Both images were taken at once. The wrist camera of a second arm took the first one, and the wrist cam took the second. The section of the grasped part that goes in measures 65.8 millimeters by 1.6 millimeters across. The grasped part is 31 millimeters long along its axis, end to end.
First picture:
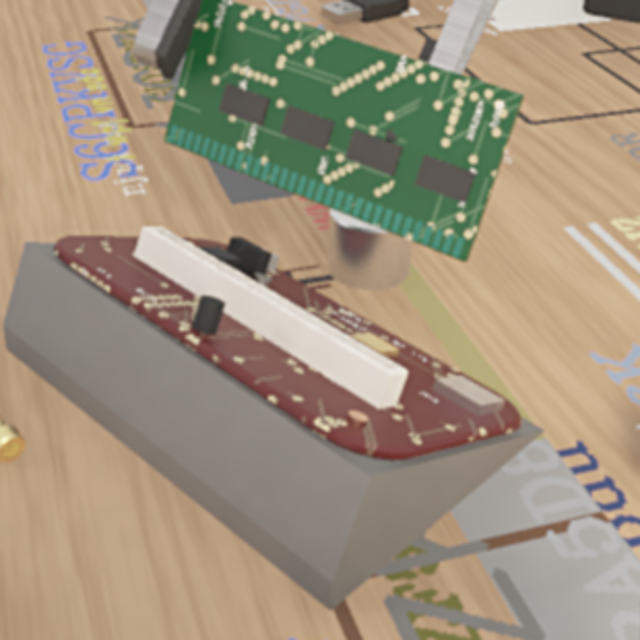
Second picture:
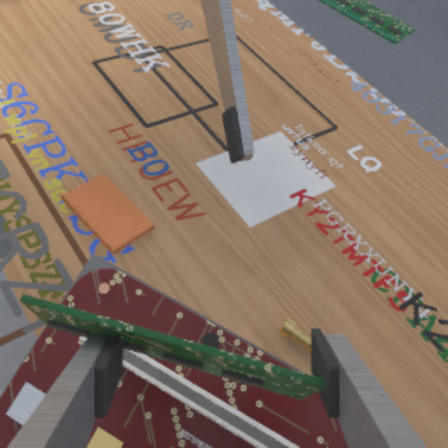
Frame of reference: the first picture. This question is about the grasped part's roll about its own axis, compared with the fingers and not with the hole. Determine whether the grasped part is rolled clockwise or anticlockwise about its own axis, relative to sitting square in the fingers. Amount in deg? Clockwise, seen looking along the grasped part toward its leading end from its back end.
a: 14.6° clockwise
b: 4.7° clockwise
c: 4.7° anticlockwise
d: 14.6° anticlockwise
a
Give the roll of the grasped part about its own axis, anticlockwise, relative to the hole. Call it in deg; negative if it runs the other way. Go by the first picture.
13.7
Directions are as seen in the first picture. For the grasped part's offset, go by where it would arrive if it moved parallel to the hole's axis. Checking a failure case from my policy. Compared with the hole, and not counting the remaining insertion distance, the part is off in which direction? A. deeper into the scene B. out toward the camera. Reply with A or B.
B
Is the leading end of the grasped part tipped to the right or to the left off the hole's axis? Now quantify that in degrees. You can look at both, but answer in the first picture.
Right, 1.5°
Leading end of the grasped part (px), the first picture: [305, 198]
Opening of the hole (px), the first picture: [263, 291]
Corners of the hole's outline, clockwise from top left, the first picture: [151, 228], [161, 228], [398, 367], [389, 368]
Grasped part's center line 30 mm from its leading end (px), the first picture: [352, 42]
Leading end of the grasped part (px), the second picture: [173, 359]
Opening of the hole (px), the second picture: [187, 392]
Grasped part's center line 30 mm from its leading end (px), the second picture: [169, 339]
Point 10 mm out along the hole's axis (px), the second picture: [186, 390]
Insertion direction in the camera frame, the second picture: [-0.01, 0.48, 0.88]
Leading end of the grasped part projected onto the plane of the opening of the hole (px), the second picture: [177, 368]
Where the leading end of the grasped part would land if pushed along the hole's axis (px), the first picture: [270, 304]
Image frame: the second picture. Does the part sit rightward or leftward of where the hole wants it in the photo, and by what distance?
Leftward, 3 mm
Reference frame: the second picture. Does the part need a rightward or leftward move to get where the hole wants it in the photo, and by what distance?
Rightward, 3 mm
